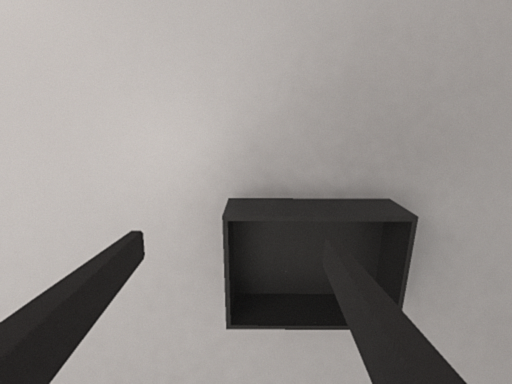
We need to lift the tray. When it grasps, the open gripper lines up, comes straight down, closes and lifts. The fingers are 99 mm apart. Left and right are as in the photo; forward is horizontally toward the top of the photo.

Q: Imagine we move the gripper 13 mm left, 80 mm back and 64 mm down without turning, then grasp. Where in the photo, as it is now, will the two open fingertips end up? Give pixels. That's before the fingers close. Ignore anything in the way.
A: (169, 294) and (285, 299)

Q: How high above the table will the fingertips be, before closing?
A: 40 mm

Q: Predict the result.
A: It's held firmly, and lifts cleanly.

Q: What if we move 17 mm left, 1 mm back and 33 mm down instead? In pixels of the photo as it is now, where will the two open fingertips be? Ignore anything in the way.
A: (139, 223) and (287, 228)

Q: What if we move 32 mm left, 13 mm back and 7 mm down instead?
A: (97, 258) and (265, 265)
